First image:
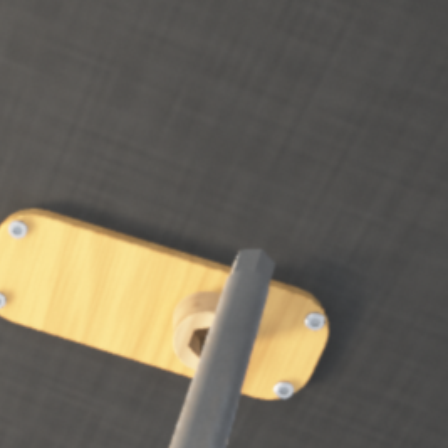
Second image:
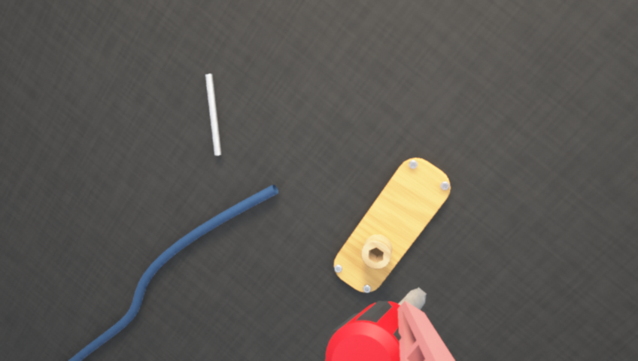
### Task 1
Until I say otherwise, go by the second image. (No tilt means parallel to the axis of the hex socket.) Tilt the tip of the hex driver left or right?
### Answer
Left

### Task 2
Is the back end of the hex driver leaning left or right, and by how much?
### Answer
Left, 9°

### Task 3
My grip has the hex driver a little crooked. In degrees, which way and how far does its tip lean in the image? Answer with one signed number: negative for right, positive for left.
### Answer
-9°

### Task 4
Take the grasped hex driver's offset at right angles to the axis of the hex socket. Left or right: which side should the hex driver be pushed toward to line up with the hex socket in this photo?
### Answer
left

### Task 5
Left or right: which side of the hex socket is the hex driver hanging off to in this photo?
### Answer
right

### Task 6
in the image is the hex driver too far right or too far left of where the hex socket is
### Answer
too far right

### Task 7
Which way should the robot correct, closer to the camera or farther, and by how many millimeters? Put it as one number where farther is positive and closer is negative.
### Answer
-13.5 mm

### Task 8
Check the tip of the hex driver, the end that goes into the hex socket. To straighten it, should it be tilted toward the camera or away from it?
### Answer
Toward the camera

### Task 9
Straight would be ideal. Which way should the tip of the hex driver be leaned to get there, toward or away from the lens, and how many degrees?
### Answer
Toward the lens, 15°
